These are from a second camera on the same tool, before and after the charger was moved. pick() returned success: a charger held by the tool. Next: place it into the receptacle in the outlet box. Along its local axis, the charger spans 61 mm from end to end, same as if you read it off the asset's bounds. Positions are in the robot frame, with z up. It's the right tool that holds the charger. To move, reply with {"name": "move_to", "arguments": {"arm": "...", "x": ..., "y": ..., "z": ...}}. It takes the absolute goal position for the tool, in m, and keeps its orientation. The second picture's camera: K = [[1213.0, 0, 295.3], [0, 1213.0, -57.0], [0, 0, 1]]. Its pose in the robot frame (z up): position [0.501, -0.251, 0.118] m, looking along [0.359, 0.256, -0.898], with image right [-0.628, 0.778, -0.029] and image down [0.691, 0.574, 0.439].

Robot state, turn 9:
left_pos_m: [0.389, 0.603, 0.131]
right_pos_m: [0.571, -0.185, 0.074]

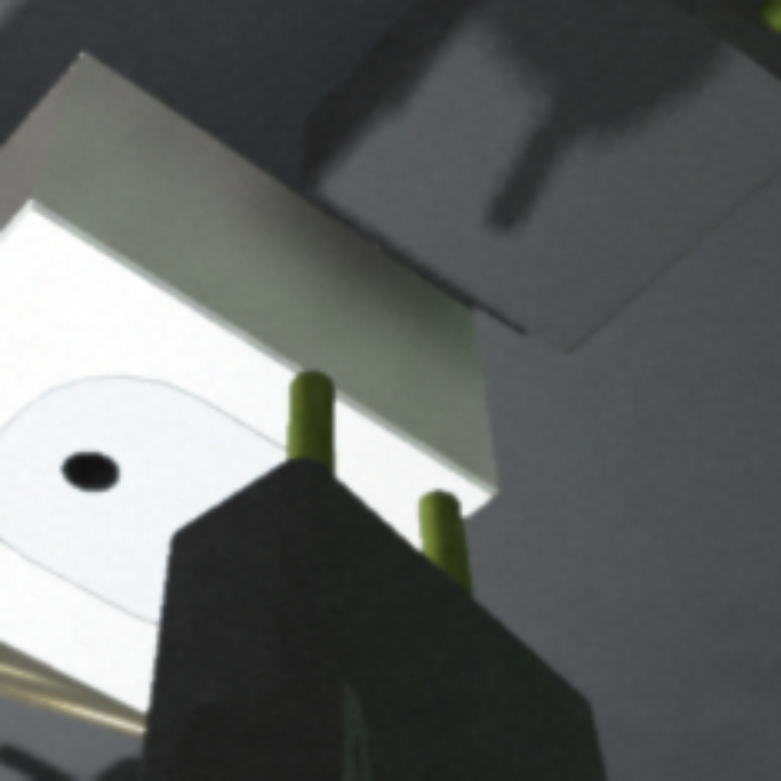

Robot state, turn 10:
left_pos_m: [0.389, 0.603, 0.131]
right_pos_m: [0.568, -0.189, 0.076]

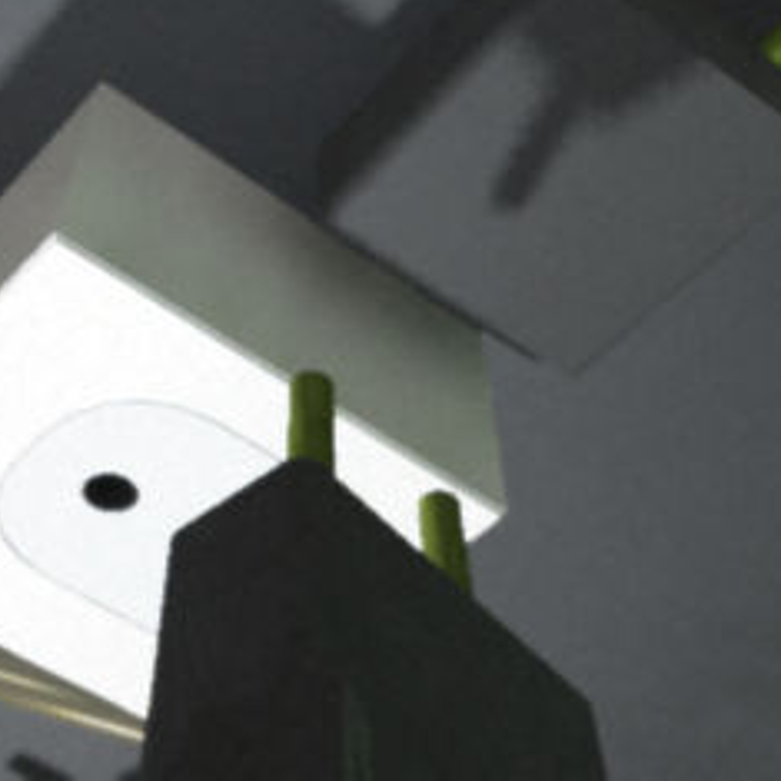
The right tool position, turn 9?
[0.571, -0.185, 0.074]
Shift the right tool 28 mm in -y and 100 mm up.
{"name": "move_to", "arguments": {"arm": "right", "x": 0.568, "y": -0.217, "z": 0.176}}
